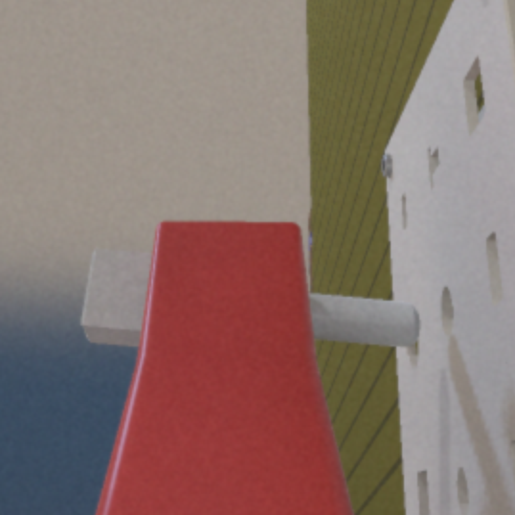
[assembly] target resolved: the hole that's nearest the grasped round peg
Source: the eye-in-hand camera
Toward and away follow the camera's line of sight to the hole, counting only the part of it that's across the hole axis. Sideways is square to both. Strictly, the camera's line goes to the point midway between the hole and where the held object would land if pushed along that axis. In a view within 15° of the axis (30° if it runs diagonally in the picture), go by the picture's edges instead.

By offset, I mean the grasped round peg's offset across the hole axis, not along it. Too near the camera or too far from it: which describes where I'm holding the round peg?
Too far from it.
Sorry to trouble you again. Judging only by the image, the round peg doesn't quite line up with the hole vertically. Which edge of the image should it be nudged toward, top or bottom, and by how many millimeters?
Top, 2 mm
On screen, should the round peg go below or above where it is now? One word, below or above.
above
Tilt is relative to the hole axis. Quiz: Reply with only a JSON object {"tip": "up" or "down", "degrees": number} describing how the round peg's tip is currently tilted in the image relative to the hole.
{"tip": "down", "degrees": 3}
